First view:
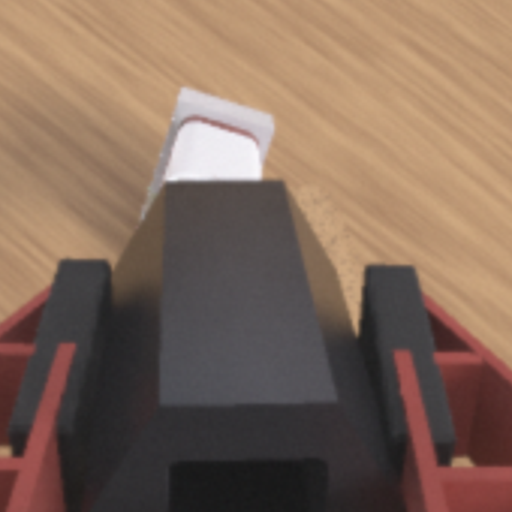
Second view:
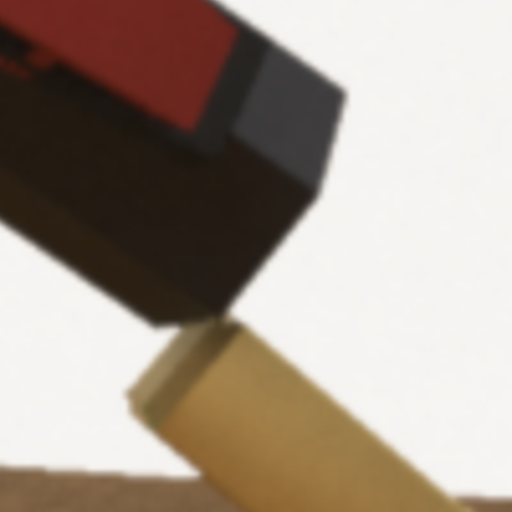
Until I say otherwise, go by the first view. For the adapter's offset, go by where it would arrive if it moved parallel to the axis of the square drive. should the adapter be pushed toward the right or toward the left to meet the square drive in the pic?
toward the left
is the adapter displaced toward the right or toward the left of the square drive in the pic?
toward the right
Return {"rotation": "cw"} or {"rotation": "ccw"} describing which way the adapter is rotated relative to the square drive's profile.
{"rotation": "ccw"}
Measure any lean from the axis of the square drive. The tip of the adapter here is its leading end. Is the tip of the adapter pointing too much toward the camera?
Yes
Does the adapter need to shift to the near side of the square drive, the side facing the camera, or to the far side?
far
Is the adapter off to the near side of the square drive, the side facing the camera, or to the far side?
near
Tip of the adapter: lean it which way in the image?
Right
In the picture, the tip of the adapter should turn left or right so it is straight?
right
